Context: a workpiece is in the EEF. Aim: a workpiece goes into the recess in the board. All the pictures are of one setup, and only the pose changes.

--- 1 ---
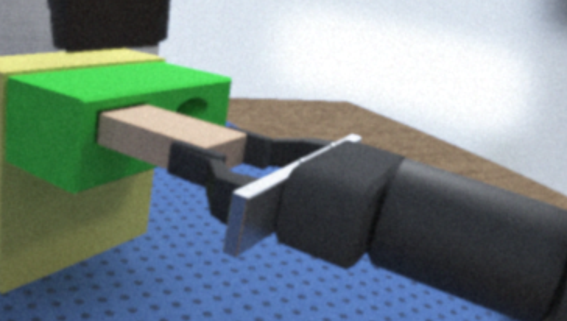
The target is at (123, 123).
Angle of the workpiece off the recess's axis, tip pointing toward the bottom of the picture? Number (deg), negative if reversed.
0.0
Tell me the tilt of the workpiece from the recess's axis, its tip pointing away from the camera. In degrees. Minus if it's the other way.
0.0

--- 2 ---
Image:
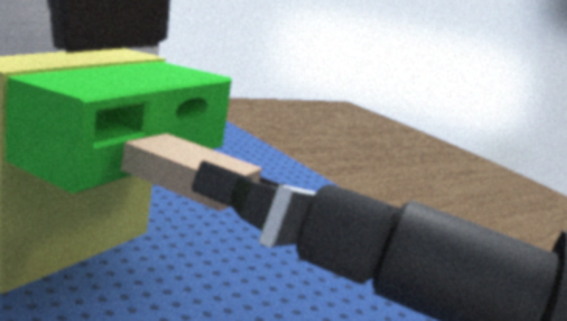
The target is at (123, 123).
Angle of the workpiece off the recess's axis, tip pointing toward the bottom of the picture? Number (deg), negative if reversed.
-1.2
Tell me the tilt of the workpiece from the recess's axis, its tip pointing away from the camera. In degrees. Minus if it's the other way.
-1.8

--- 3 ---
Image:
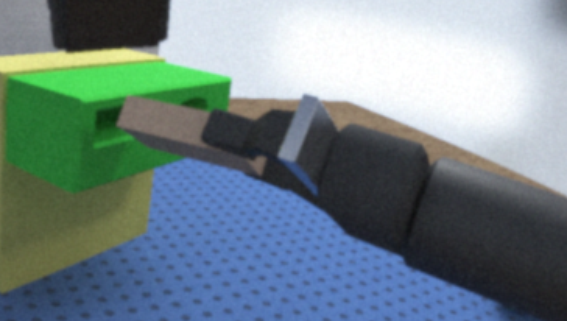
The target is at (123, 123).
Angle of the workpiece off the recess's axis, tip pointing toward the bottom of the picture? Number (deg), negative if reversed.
3.9
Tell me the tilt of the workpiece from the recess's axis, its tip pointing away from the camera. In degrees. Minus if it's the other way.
-9.1

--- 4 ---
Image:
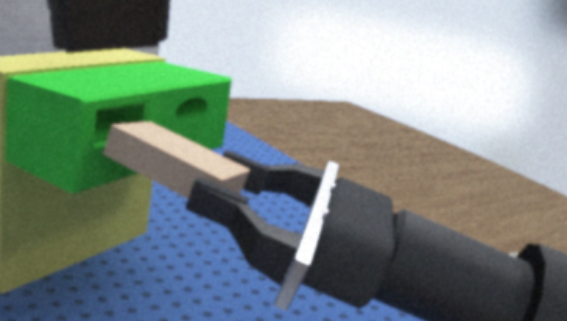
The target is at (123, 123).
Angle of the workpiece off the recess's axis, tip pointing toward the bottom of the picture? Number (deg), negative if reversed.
-6.8
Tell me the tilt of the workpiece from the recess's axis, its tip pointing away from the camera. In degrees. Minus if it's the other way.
-9.9

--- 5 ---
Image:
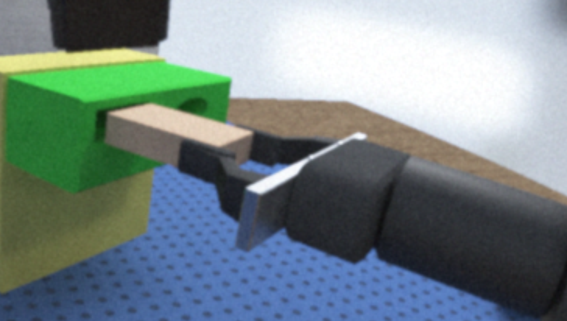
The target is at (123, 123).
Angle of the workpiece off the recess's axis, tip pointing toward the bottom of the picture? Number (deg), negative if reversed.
0.8
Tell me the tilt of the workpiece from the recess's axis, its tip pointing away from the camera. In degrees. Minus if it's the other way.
-3.7

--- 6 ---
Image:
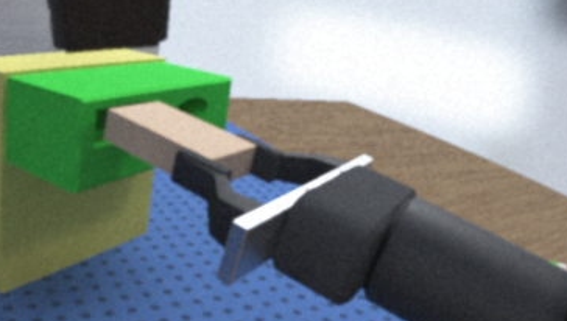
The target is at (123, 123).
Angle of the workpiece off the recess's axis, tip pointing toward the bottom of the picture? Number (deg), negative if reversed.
-6.6
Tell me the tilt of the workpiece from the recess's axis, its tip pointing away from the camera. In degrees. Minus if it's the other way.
0.2

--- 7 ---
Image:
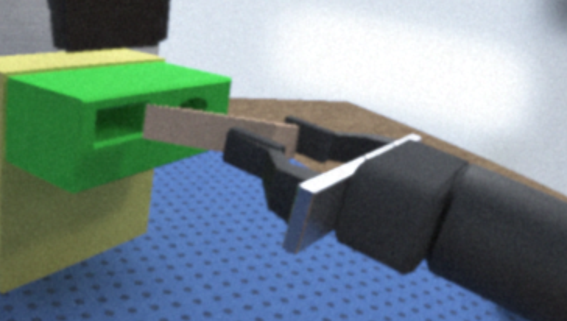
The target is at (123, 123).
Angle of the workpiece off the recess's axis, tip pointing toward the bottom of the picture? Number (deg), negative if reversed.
7.0
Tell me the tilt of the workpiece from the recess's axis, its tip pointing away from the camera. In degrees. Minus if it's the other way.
-5.1

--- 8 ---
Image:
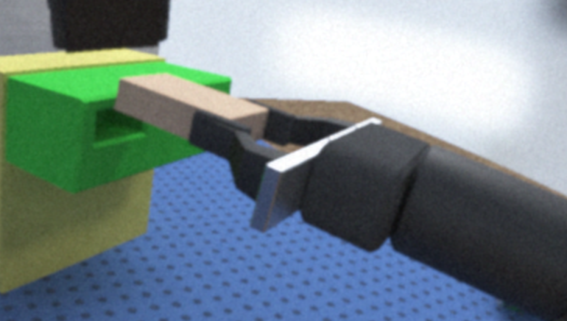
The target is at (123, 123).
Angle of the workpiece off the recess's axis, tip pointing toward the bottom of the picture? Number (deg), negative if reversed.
-4.4
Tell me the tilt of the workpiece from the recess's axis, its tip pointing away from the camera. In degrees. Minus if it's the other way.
-1.5
